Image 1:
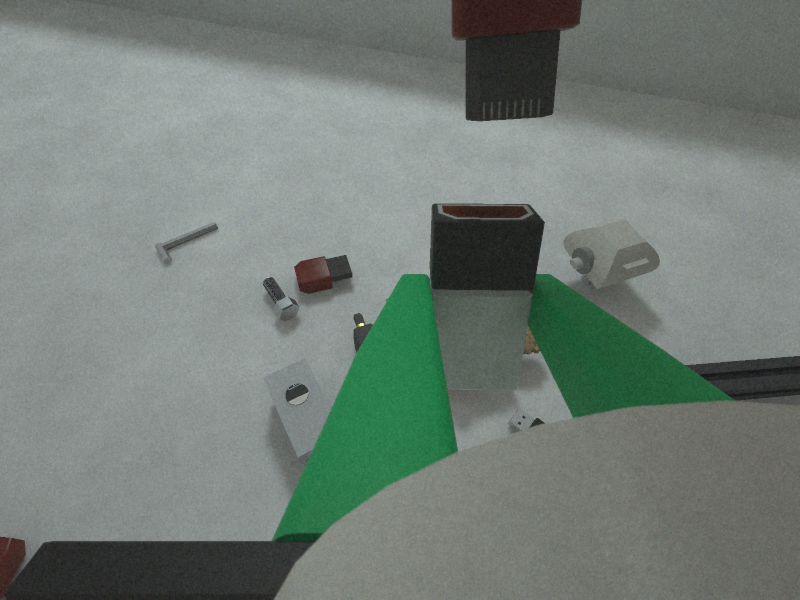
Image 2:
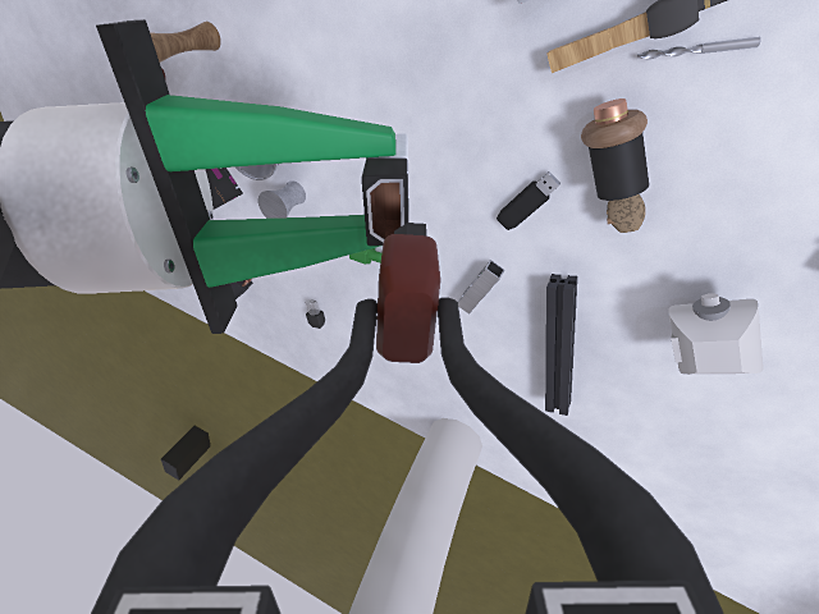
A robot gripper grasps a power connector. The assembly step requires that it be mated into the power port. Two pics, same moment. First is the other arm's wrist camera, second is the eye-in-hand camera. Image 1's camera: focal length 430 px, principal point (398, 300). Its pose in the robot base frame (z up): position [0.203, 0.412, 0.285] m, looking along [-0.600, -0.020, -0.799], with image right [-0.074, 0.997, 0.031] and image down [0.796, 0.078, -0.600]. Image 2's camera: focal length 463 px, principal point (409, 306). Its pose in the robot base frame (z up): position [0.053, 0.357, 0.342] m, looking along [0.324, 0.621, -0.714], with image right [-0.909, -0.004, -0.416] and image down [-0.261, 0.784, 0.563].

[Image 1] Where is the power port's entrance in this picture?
(485, 211)

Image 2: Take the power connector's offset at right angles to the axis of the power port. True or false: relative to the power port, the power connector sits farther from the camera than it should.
True

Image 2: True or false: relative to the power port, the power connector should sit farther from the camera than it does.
False

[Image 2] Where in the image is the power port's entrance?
(386, 212)

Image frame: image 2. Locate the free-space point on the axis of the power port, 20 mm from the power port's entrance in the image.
(383, 238)

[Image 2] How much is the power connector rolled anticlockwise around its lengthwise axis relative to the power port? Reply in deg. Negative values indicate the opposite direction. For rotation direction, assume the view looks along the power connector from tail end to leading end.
-5.1

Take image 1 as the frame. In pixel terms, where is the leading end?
(508, 117)

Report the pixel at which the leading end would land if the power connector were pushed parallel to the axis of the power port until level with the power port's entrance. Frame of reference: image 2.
(408, 224)

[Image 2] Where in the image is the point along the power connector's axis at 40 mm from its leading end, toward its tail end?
(406, 323)

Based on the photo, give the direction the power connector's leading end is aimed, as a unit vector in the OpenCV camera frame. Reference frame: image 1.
[0.07, 0.88, 0.48]

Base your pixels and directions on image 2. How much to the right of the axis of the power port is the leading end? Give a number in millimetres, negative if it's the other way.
8

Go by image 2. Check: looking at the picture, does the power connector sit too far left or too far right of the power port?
Too far right

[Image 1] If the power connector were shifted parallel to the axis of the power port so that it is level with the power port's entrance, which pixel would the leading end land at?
(498, 203)

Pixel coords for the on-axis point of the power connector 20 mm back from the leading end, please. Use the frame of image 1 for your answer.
(512, 17)

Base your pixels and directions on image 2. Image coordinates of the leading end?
(408, 253)

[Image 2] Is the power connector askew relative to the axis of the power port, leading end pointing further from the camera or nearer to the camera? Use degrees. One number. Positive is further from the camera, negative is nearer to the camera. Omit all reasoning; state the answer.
4.2

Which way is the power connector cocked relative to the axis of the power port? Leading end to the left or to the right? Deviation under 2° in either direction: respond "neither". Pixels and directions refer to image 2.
neither

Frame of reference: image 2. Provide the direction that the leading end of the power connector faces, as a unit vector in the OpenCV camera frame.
[0.01, -0.51, 0.86]
